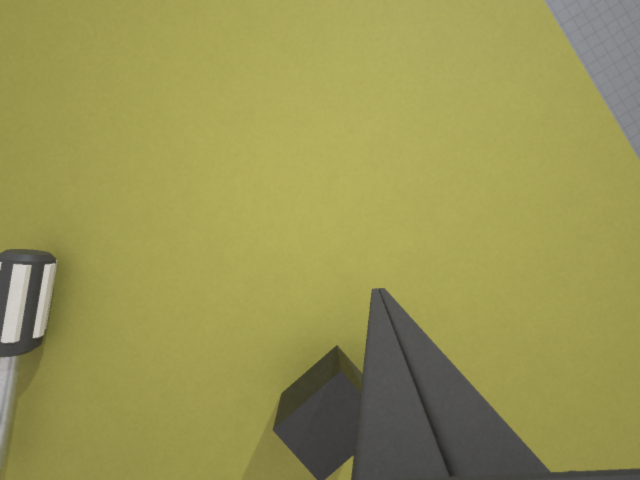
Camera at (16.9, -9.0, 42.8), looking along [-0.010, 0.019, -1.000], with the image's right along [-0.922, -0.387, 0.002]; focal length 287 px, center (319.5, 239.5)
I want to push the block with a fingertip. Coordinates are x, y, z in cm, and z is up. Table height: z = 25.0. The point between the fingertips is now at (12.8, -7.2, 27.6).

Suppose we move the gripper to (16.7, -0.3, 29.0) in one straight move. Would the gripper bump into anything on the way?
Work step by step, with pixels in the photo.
Path of the gripper's tip: (377, 293) to (254, 398)
Height above the table: 2.6 cm to 4.0 cm
Nothing is in the way.
Answer: No

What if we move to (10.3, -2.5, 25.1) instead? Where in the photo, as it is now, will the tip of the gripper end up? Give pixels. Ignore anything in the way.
(376, 370)
